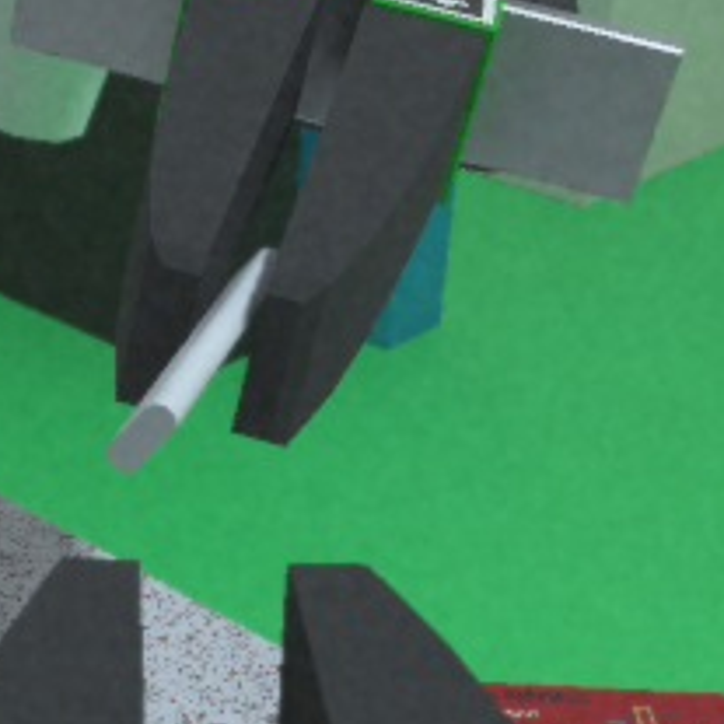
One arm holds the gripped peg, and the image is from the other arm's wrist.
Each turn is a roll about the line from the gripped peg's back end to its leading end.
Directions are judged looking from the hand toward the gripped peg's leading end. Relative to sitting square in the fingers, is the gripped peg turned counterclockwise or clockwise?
Counterclockwise
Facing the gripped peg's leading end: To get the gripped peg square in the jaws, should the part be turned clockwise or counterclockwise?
Counterclockwise
